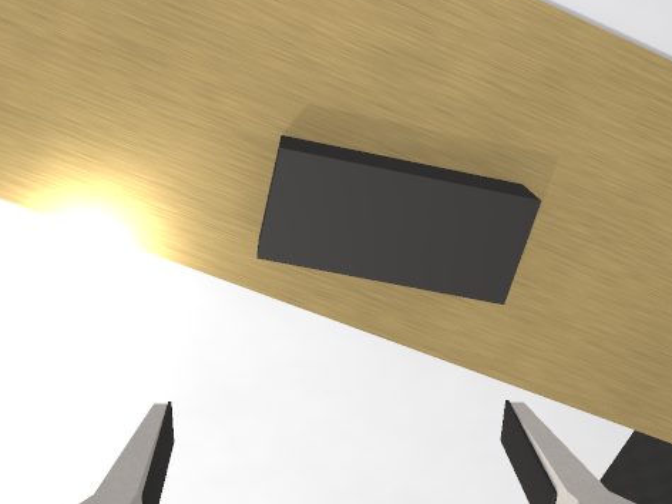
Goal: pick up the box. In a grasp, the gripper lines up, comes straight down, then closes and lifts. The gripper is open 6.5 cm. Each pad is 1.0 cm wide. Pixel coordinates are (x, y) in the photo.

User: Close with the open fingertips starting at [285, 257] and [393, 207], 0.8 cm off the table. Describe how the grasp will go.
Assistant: A finger hits the box on the way in.
